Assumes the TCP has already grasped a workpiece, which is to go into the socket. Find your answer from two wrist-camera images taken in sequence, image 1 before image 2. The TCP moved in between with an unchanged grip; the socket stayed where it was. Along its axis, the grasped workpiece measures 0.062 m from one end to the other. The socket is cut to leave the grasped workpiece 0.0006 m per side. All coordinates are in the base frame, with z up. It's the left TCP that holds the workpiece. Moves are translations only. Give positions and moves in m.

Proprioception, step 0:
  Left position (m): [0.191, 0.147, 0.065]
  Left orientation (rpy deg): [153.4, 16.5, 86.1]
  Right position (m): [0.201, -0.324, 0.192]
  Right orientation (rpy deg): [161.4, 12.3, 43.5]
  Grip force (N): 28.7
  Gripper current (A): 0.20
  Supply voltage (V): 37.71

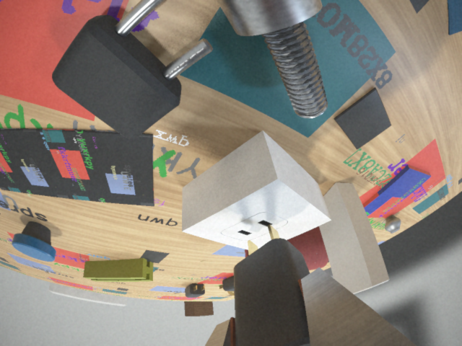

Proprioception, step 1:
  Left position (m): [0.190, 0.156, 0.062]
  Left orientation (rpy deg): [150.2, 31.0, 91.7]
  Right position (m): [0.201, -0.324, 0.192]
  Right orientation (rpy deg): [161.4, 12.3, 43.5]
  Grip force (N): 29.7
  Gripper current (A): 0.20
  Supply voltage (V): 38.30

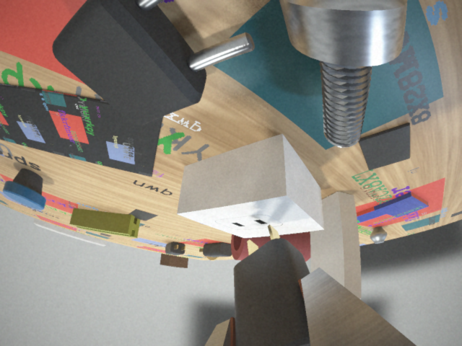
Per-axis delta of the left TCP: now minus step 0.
[-0.001, 0.009, -0.003]
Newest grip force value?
29.7 N
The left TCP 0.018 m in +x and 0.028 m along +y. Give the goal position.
[0.208, 0.184, 0.062]
